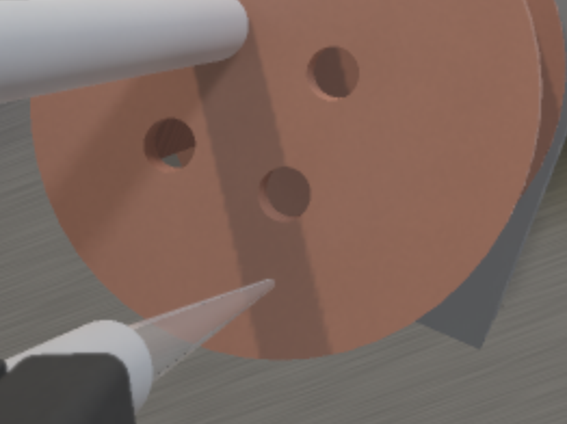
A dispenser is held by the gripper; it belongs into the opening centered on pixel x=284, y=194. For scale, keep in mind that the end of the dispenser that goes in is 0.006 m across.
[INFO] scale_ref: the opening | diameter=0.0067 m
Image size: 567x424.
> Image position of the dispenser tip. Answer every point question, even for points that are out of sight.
(270, 283)

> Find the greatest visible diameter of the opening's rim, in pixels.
55

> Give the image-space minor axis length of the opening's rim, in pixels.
53

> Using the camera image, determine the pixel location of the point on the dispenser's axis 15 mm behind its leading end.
(211, 315)

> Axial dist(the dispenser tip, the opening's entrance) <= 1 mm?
No

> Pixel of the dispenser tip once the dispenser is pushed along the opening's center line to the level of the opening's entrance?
(289, 268)

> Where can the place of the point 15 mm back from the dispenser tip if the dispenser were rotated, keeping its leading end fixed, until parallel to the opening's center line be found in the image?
(214, 327)

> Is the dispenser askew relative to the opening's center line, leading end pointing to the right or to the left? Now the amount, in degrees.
1° right

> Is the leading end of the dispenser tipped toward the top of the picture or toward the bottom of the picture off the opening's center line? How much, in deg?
5° down

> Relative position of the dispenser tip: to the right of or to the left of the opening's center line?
Right

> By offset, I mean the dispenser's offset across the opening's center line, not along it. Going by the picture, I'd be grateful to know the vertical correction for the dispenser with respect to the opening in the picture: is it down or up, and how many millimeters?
Up, 8.9 mm

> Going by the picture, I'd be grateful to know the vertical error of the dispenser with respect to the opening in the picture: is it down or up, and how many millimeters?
Down, 8.9 mm
